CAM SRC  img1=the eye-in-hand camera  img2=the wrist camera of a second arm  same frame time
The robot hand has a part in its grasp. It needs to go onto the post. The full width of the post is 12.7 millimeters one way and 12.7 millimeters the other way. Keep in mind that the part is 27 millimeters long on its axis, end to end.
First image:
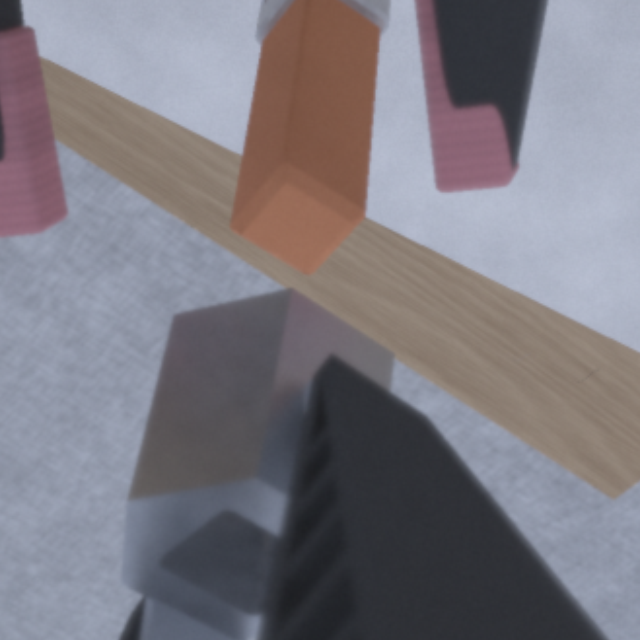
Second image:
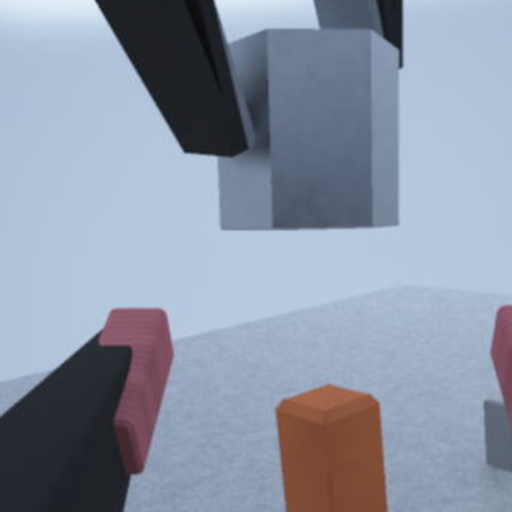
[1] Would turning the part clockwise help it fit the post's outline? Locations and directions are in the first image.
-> No.
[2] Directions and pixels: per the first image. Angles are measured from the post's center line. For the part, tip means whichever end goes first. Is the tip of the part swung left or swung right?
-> It's swung right.
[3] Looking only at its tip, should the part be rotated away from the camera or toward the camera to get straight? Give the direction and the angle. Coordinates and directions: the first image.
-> Away from the camera, 5.0°
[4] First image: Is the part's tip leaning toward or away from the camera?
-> It's leaning toward the camera.
